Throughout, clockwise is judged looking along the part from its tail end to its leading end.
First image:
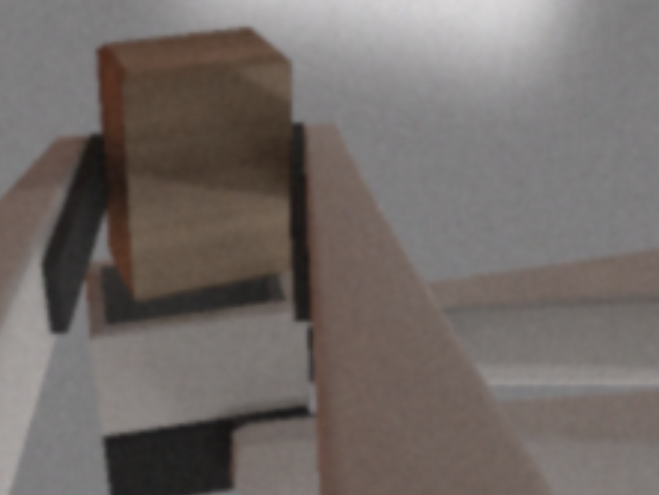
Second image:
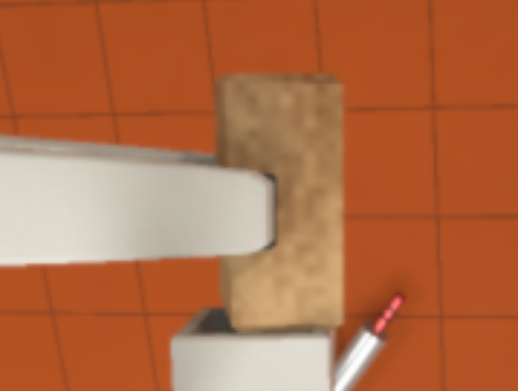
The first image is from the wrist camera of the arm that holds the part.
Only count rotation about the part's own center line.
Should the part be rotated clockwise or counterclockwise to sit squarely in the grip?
Clockwise

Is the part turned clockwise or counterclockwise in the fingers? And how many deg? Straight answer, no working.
Counterclockwise, 21°

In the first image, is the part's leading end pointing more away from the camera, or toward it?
Away
